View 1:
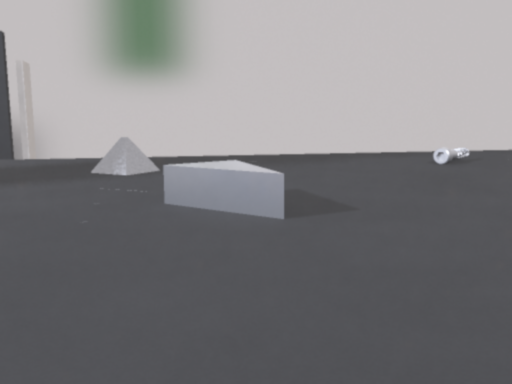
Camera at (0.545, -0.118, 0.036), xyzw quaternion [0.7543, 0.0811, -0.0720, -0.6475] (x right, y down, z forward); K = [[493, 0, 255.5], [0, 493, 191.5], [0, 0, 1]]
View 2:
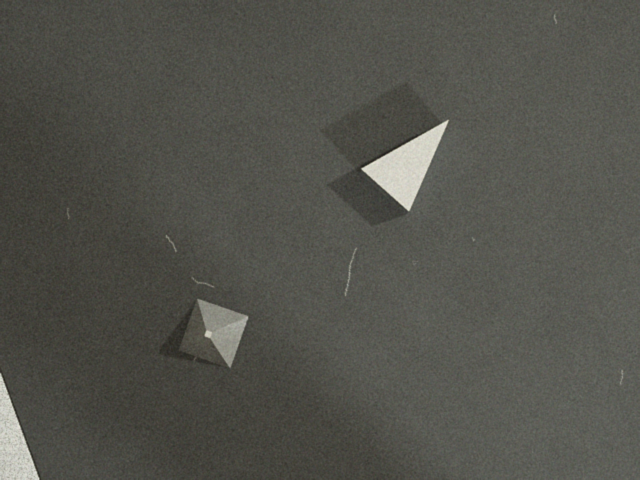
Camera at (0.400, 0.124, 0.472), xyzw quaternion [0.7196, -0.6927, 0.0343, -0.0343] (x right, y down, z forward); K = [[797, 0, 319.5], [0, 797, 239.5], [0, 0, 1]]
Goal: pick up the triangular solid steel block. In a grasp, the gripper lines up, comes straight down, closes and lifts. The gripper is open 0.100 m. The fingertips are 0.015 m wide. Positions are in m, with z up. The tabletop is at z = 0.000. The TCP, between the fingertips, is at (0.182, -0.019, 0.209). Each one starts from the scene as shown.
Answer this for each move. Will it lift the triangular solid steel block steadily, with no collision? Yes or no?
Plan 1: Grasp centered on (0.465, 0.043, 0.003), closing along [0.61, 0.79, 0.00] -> No
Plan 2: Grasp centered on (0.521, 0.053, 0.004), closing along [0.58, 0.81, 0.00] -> Yes
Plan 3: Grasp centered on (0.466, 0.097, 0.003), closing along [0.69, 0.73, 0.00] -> No
